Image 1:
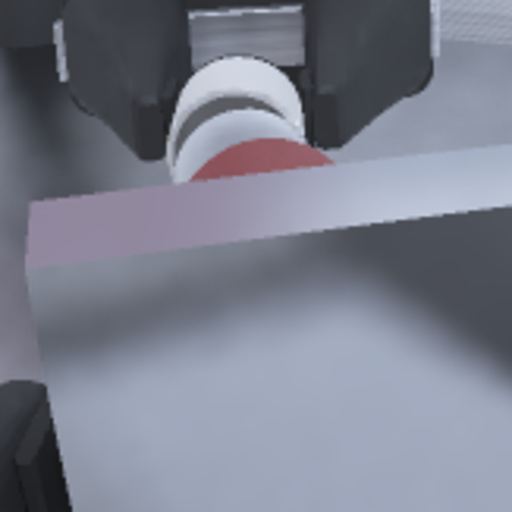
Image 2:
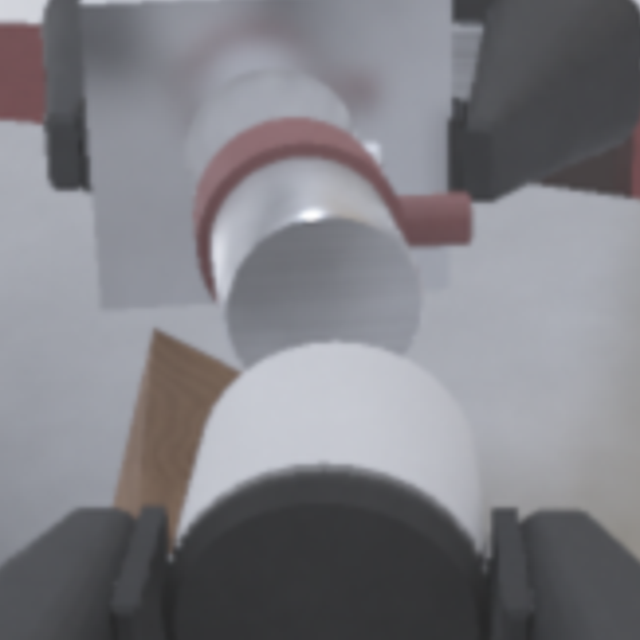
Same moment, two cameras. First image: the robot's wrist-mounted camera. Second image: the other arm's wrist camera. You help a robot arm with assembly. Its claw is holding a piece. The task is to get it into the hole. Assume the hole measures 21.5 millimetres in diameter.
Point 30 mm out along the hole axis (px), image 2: [348, 332]
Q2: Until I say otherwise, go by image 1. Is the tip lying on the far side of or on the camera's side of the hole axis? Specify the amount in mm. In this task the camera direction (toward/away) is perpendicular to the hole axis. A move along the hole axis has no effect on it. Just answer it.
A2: 5.2 mm to the camera's side
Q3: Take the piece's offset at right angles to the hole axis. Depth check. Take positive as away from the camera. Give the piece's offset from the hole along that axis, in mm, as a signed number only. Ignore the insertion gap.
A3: -5.2
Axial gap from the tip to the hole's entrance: 24.2 mm
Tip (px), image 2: [324, 309]
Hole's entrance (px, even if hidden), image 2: [338, 466]
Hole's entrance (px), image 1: [235, 155]
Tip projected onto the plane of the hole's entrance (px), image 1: [246, 127]
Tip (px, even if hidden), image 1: [243, 175]
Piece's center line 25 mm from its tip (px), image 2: [298, 233]
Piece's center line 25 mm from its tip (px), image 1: [272, 239]
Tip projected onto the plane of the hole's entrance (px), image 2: [311, 415]
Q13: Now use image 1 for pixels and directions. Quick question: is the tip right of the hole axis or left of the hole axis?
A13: Right
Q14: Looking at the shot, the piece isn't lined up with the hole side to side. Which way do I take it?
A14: Left
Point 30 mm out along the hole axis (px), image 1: [230, 222]
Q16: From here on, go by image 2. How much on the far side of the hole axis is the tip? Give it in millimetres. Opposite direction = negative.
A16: -4.7
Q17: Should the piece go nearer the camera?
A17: No
